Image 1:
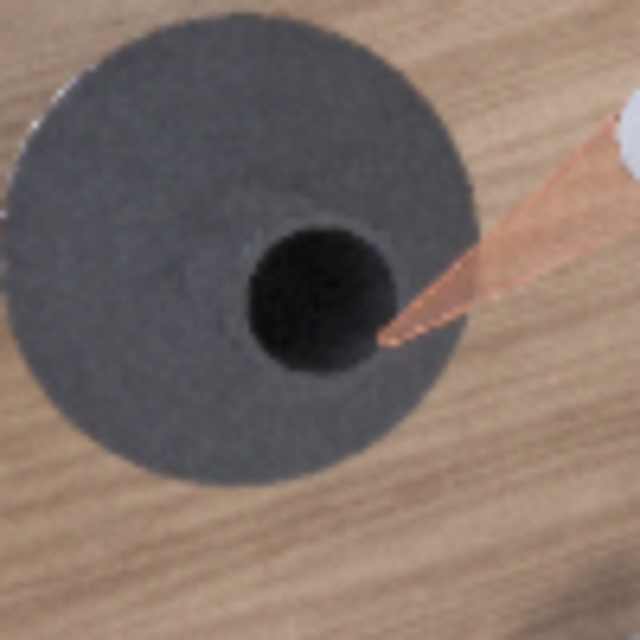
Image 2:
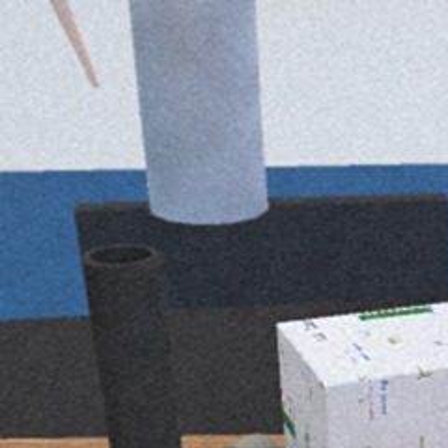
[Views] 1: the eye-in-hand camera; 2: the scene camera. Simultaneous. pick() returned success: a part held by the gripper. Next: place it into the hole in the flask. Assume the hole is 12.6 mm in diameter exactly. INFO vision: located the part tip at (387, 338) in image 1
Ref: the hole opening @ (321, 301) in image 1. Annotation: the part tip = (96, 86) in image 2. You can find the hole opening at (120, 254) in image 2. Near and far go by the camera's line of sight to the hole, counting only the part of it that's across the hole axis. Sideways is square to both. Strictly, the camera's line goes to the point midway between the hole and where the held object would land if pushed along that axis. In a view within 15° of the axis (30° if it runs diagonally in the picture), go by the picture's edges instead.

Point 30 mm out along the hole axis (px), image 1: (374, 333)
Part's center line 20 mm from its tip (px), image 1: (484, 272)
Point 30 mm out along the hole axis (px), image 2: (100, 112)
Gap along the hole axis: 35 mm
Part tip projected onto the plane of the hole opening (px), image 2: (119, 254)
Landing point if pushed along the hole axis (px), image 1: (322, 299)

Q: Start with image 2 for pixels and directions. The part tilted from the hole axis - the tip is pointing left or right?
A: Right

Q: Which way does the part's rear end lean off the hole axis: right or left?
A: Left

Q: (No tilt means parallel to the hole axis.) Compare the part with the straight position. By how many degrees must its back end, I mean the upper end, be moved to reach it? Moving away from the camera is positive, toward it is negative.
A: +10°
